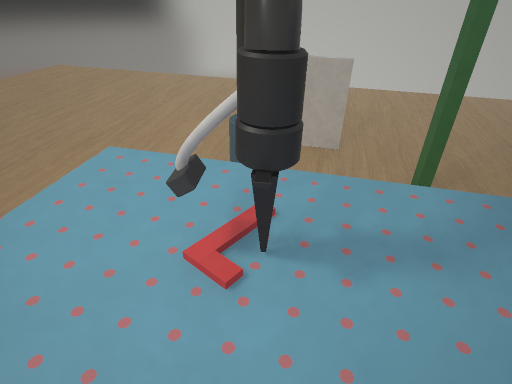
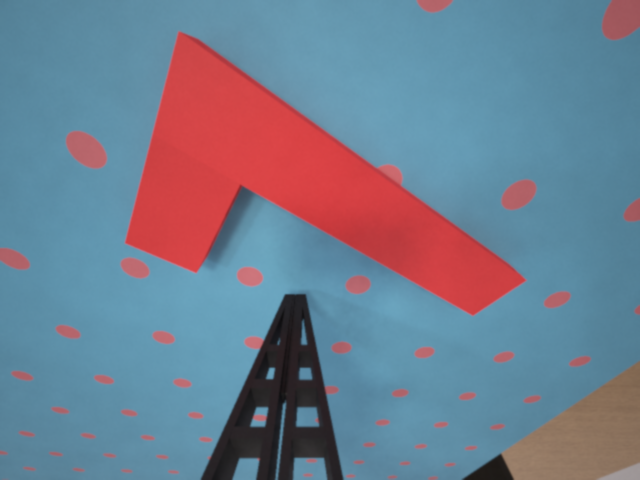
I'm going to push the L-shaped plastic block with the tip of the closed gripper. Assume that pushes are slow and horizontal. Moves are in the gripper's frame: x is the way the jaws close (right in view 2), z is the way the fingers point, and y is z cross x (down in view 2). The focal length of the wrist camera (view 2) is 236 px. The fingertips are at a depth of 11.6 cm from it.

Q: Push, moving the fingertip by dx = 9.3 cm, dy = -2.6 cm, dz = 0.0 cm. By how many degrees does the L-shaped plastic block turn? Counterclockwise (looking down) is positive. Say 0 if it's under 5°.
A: 17

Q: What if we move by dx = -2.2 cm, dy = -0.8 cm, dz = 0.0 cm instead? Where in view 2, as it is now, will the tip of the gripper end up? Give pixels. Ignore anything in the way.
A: (249, 286)

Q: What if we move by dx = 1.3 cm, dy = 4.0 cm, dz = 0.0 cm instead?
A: (320, 347)

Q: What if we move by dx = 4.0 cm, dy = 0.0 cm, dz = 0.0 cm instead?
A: (376, 299)
